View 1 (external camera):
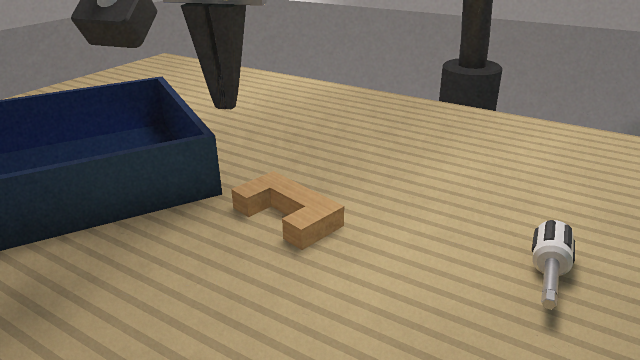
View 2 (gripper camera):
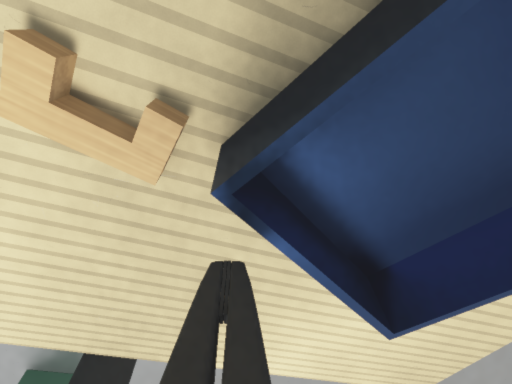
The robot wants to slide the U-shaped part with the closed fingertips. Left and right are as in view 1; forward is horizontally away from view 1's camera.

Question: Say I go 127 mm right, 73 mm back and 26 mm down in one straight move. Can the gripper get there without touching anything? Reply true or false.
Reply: true
